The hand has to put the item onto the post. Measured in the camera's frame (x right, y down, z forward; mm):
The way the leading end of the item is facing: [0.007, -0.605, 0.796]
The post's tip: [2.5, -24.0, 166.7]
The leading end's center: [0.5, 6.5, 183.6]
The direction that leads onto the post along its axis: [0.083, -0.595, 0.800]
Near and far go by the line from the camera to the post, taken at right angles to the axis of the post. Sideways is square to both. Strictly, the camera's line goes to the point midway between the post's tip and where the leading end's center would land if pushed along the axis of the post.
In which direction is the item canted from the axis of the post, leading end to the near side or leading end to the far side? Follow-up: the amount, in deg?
0°

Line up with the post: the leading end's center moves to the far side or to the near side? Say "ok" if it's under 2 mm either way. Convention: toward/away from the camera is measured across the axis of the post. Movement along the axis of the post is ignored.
Near side

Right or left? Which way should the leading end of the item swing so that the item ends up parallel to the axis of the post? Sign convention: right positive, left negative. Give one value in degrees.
4
